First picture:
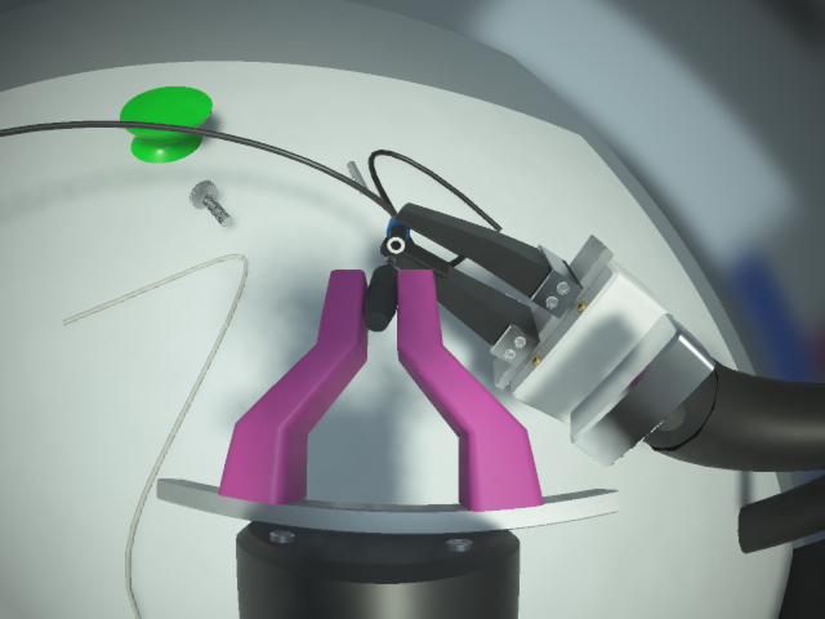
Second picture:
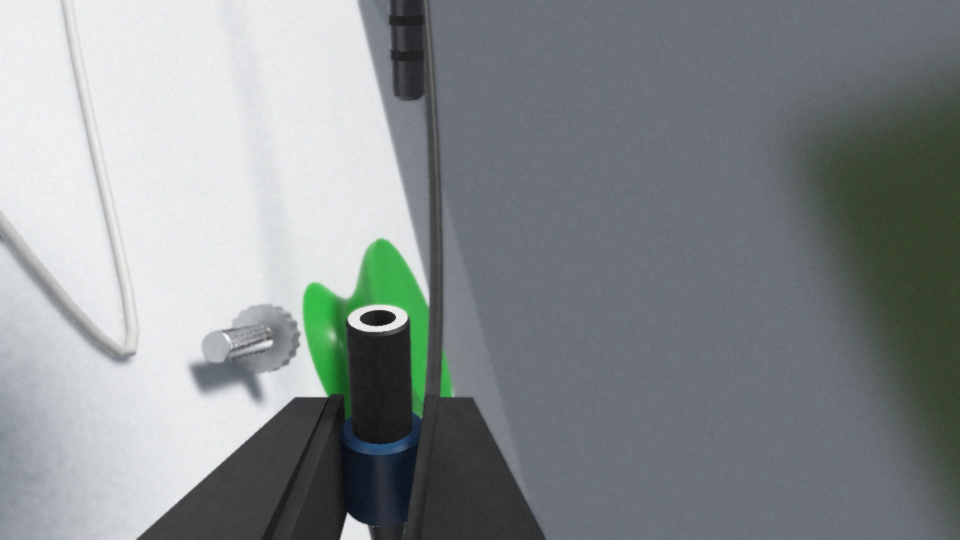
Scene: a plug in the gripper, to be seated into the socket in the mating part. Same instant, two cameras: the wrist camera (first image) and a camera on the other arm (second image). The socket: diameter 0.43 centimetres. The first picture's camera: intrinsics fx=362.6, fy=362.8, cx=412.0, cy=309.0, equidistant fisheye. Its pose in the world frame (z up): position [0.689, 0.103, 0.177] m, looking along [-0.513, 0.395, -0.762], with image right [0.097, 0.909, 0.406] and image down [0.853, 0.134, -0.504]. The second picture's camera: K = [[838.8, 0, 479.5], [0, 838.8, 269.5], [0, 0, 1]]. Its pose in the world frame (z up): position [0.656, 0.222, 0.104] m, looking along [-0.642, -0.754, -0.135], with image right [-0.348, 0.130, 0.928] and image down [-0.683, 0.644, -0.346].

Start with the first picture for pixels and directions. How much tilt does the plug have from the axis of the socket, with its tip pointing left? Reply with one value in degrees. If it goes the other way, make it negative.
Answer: -1

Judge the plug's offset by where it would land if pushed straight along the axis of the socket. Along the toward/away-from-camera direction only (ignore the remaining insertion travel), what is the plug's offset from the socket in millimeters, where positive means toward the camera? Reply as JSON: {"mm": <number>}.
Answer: {"mm": 4}
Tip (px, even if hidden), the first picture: (390, 259)
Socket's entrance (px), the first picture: (396, 245)
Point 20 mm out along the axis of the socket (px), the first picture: (392, 265)
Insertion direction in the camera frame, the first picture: [0.02, -0.52, 0.85]
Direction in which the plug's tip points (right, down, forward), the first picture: [0.04, -0.52, 0.85]
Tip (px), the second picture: (408, 98)
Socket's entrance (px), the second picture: (377, 318)
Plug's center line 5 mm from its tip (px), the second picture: (407, 50)
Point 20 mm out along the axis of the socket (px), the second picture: (370, 151)
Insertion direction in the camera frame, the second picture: [-0.01, 0.92, 0.40]
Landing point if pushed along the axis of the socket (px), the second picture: (413, 310)
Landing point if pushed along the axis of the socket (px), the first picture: (395, 234)
